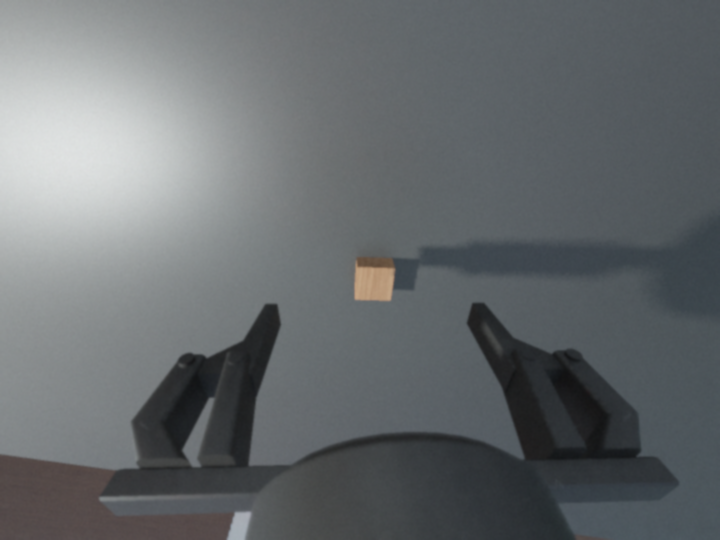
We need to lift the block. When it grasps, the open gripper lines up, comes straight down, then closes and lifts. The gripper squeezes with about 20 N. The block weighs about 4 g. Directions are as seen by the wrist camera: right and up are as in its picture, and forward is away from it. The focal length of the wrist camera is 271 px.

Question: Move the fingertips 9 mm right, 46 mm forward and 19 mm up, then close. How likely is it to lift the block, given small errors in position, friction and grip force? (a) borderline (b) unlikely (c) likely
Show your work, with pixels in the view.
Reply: Open fingertips: (318, 270) and (454, 269)
Their height above the table: 9 mm
Way in: clear.
The fingers overlap it by 4 mm from their tips.
Width at the pads: 22 mm
Once gripped, the pads press on it head-on.
Weight: about 4 g
Center of mass: (373, 278), 8 mm horizontally from the middle of where it's gripped
The pads can hold that.
Answer: c
